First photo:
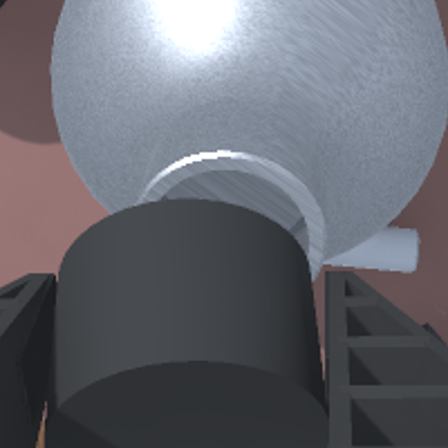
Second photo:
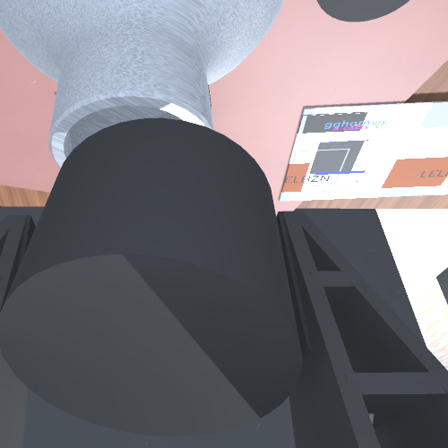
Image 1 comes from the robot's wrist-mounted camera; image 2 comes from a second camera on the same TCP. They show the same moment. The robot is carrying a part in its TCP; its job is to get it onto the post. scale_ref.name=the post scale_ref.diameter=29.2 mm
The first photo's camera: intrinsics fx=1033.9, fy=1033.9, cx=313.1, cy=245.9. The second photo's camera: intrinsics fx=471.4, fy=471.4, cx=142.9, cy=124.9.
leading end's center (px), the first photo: x=186, y=284
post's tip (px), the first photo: x=228, y=241
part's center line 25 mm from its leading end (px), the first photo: x=189, y=441
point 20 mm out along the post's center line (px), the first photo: x=216, y=320
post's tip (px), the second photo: x=132, y=151
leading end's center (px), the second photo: x=161, y=209
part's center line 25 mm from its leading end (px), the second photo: x=145, y=357
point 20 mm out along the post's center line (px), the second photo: x=130, y=259
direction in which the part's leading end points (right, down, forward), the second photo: [0.11, -0.53, 0.84]
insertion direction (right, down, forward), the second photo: [0.00, -0.76, 0.65]
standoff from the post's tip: 11.6 mm
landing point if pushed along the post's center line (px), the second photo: x=159, y=151
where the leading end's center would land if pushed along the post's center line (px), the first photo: x=195, y=241
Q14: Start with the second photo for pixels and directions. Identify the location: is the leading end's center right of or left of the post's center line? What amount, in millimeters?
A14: right, 4.9 mm
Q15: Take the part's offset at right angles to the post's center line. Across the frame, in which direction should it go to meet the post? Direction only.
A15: left
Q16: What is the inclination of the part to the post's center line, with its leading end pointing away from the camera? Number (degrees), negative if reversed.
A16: 17
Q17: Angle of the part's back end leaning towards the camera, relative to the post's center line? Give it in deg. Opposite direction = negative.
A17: 17
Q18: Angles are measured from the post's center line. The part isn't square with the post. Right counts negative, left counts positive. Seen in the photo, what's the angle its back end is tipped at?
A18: 6°
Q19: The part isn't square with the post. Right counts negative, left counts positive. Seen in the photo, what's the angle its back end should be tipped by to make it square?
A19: -6°
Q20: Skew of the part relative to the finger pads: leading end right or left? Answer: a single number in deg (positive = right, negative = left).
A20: 6
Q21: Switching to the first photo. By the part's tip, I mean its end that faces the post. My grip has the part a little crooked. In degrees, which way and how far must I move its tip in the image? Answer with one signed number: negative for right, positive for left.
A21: -9°
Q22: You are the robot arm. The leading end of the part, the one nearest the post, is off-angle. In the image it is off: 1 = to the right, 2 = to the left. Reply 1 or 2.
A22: 2
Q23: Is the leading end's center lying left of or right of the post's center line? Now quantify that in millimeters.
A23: left, 4.8 mm
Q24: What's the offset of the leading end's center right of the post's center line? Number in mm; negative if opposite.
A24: -4.8
